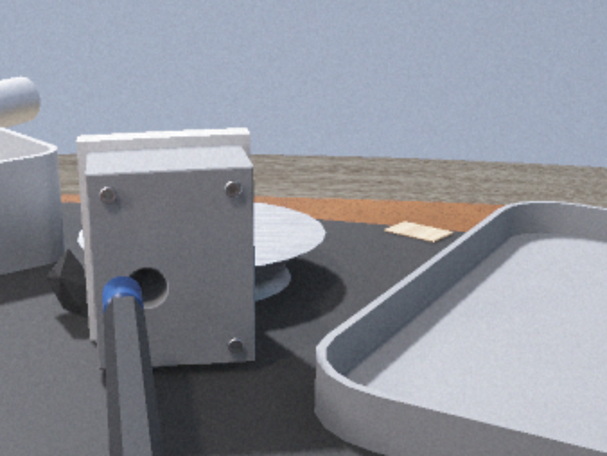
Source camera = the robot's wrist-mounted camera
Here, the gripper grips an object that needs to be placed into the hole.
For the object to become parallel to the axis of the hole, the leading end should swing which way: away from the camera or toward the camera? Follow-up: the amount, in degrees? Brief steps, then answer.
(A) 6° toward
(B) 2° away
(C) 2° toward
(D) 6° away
If it were straight, the object would be seen about 20° from end-on
It's seen about 22° from end-on
Its back end leans 22 - 20 = 2° away from the camera, so its leading end points toward the camera
So: B

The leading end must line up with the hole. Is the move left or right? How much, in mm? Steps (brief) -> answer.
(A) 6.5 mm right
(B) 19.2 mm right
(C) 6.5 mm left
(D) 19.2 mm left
Leading end at (122, 292), hole at (147, 288)
Gap along the axis ≈ 10.2 mm
Pushed straight in, it lands at (121, 279)
Its miss has a component of 24.8 px left
Scale that way ≈ 3.81 px/mm
Offset = 24.8 / 3.81 = 6.5 mm
So: A

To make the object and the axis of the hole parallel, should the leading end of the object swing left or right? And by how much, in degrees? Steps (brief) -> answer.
Leading end at (122, 292)
50 mm back along its center line: (130, 381)
If it were straight, that would be at (124, 374)
The difference has a component of 5.2 px right
At about 4.83 px/mm, that's 5.2 / 4.83 = 1.1 mm
Its back end leans asin(1.1 / 50) = 1° that way, so its leading end points left
So: Right, 1°

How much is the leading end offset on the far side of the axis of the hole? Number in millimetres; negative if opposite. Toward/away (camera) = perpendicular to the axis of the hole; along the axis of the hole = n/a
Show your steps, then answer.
Leading end at (122, 292), hole at (147, 288)
Gap along the axis ≈ 10.2 mm
Pushed straight in, it lands at (121, 279)
Its miss has a component of 10.0 px toward the camera
Scale that way ≈ 3.6 px/mm
Offset = 10.0 / 3.6 = 2.8 mm
So: -2.8

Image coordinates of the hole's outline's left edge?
(126, 289)

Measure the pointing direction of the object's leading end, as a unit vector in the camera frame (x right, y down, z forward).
[-0.03, -0.42, 0.91]

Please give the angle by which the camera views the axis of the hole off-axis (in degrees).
20°

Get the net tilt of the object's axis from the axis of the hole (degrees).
2°
